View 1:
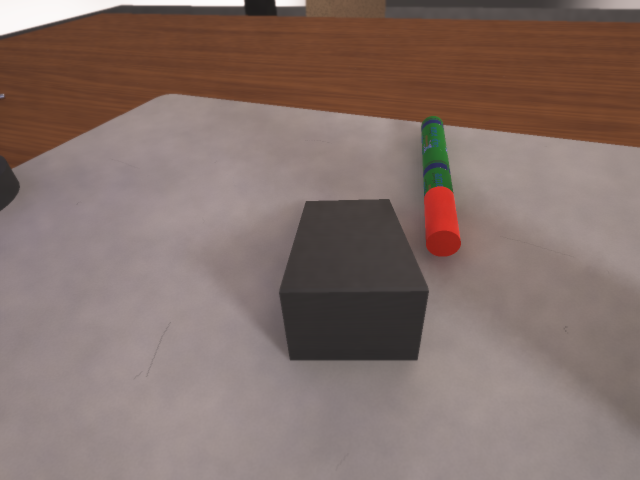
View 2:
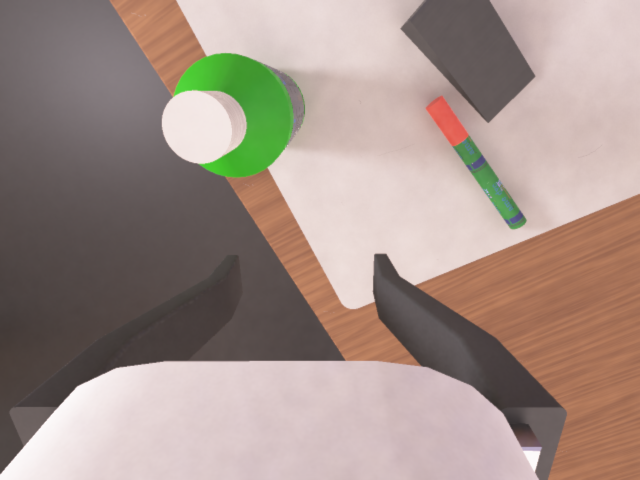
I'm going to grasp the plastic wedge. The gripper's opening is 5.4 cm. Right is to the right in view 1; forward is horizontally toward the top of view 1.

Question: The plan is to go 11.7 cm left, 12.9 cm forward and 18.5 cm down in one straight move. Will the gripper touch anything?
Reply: No.
